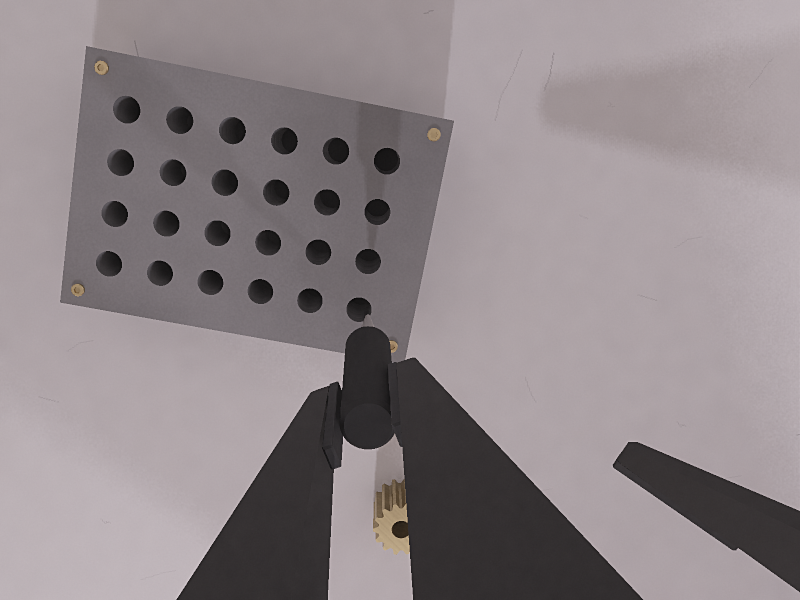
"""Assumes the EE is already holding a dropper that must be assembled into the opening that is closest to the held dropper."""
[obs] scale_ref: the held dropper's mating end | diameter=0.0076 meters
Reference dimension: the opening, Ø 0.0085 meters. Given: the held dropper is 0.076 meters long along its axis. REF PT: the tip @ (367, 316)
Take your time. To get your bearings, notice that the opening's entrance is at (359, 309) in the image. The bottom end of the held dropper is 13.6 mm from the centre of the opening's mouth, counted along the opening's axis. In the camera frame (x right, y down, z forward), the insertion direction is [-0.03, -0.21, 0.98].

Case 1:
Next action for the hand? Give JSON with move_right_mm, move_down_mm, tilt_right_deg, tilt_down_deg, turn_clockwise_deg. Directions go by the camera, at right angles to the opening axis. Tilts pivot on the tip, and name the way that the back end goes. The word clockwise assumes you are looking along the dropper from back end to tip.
{"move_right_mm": -3.1, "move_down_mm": 0.8, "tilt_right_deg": -1, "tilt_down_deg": -5, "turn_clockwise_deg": 0}

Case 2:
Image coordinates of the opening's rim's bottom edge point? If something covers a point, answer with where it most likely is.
(359, 321)

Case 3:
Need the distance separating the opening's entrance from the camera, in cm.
24.7 cm

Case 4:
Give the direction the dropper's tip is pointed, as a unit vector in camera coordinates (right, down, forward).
[-0.04, -0.29, 0.96]

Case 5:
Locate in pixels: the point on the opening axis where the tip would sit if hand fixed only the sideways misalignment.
(357, 319)

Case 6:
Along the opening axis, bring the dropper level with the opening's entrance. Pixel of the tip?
(368, 307)

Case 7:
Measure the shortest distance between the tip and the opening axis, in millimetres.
3.2 mm
